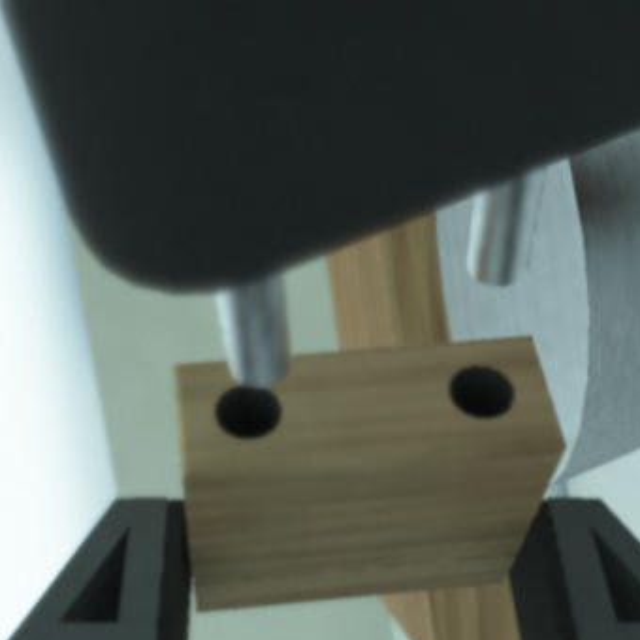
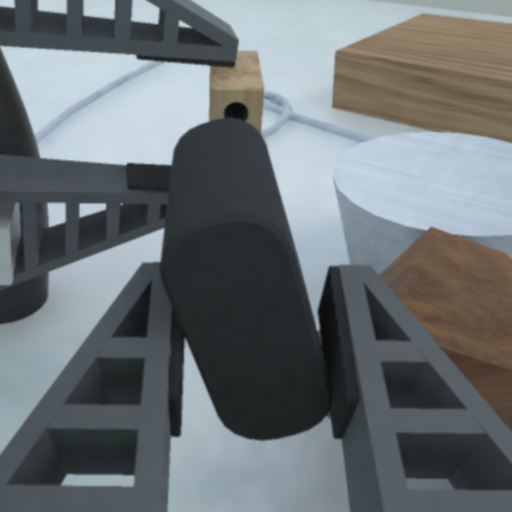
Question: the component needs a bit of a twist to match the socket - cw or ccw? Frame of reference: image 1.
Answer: cw
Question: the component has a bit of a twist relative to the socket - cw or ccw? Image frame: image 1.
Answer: ccw
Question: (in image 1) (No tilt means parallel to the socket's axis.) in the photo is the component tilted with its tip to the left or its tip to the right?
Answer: right
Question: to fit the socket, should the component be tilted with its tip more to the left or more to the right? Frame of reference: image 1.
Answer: left
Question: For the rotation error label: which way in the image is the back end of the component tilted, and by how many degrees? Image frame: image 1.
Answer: Left, 5.3°
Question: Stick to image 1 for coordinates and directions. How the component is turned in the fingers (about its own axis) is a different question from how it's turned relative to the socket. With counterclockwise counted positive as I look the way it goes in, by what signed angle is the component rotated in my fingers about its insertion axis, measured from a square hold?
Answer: 18.3°
